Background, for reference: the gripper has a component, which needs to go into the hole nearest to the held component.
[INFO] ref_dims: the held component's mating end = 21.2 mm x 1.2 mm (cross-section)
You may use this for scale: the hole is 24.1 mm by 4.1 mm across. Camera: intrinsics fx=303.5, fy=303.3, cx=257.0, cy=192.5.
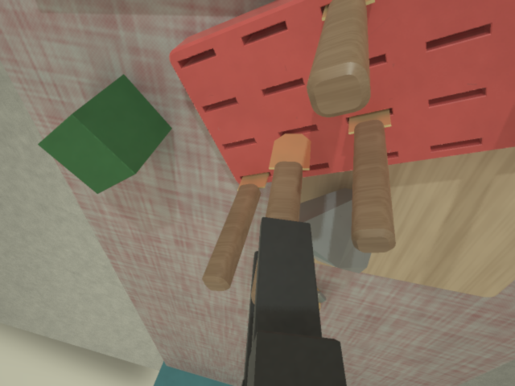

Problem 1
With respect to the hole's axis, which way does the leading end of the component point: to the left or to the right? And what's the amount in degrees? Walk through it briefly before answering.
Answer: Leading end at [293, 134]
50 mm back along its center line: [286, 191]
If it were straight, that would be at [277, 190]
The difference has a component of 8.0 px to the right
At about 2.06 px/mm, that's 8.0 / 2.06 = 3.9 mm
Its tail end leans asin(3.9 / 50) = 4° that way, so its leading end points to the left
So: left, 4 degrees

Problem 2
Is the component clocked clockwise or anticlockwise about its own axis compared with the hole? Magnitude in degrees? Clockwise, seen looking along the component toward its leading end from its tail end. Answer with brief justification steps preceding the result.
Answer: Across its leading end, its midline runs from [285, 134] to [301, 134]
Matched to the hole, that would run from [285, 136] to [301, 132]
So it's rolled about 17° clockwise
So: clockwise, 17 degrees

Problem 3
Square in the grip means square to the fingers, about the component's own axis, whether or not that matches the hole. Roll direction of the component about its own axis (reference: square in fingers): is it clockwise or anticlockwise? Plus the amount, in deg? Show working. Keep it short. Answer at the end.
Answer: Across its leading end, its midline runs from [285, 134] to [301, 134]
Square in the fingers, that would run from [285, 132] to [301, 135]
So it's rolled about 13° anticlockwise
So: anticlockwise, 13 degrees

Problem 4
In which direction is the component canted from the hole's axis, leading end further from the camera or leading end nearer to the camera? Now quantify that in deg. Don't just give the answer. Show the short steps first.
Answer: Leading end at [293, 134]
50 mm back along its center line: [286, 191]
If it were straight, that would be at [277, 190]
The difference has a component of 1.6 px nearer to the camera
At about 1.46 px/mm, that's 1.6 / 1.46 = 1.1 mm
Its tail end leans asin(1.1 / 50) = 1° that way, so its leading end points further from the camera
So: further, 1 degree

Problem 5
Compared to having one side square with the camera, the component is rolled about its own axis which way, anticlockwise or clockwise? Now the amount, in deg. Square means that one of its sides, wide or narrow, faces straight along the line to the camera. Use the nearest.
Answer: anticlockwise, 7 degrees

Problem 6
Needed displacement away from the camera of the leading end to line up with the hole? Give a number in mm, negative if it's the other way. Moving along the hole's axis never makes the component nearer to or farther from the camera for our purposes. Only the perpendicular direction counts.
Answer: 0.5
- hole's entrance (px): [297, 131]
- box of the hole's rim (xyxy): [278, 124, 318, 138]
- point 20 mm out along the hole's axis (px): [292, 150]
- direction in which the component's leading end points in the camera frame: [0.16, -0.69, 0.71]
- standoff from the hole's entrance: 4.5 mm
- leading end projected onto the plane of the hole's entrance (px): [294, 130]
